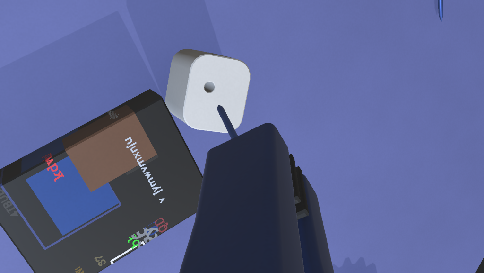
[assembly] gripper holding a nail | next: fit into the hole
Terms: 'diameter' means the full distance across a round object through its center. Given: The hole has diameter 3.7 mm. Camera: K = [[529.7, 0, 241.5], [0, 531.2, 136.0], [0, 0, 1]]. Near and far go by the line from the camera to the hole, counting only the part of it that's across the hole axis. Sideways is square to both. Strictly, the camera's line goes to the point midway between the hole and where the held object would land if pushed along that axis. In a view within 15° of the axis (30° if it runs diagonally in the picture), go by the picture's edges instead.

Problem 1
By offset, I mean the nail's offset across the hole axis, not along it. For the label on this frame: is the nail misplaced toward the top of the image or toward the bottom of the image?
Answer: Bottom

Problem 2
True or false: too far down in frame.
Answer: True

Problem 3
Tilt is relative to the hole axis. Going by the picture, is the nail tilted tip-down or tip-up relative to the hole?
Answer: tip-up

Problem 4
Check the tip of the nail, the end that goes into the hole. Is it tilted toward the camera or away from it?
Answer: Away from it

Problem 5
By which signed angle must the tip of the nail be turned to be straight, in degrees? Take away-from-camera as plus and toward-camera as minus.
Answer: -3°
